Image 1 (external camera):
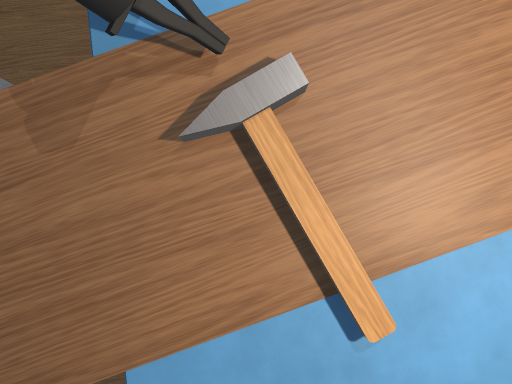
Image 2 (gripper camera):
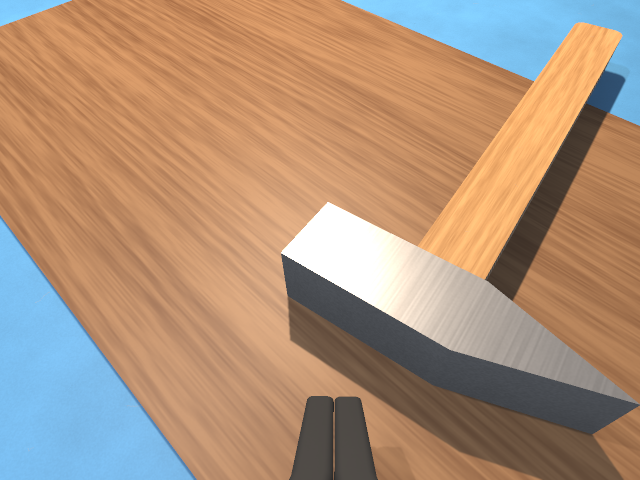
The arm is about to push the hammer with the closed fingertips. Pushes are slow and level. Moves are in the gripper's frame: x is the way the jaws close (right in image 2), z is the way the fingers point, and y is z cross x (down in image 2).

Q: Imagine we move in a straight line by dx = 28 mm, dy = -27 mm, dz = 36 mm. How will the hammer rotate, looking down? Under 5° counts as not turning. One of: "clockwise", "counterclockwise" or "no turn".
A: no turn

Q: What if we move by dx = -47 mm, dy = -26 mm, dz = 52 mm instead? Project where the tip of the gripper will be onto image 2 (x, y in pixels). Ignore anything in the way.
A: (215, 273)

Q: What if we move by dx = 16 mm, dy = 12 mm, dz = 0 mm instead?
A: (387, 448)
